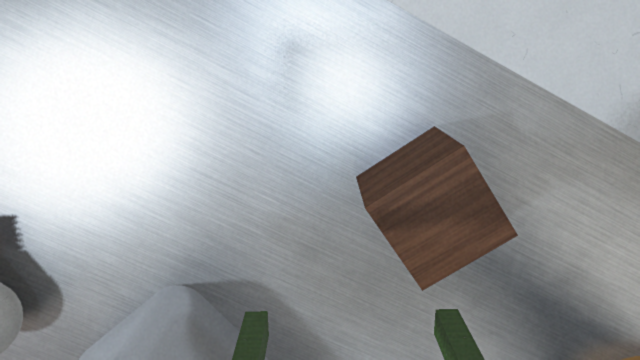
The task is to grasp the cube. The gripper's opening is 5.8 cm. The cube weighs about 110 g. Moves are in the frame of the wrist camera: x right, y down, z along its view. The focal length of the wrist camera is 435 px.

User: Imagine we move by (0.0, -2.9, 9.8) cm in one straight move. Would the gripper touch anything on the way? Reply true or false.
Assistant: true

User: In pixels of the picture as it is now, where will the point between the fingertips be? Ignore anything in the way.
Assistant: (338, 214)
